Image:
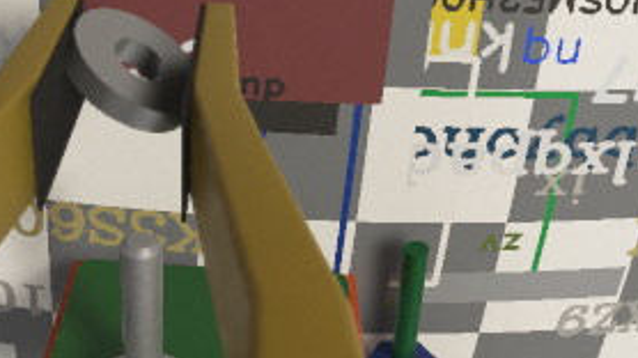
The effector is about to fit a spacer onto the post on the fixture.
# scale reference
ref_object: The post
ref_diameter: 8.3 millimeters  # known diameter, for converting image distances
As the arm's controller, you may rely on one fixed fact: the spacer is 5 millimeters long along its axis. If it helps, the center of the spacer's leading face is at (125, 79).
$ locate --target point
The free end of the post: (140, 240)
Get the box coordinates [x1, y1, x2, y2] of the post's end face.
[126, 232, 155, 248]
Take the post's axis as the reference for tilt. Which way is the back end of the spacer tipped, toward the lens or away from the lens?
Toward the lens
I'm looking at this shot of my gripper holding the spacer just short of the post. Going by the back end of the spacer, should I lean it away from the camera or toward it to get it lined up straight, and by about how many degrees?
Away from the camera, 11°
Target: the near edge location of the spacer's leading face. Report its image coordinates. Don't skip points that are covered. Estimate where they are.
(119, 124)
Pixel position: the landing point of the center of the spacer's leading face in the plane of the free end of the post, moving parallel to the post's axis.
(130, 277)
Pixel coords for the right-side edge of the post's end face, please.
(155, 240)
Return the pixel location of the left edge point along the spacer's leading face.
(60, 50)
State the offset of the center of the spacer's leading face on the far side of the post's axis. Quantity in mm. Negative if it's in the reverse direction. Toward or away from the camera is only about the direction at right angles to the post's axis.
-11
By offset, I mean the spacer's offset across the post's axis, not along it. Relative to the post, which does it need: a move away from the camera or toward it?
away
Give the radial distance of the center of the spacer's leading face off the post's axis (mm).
11
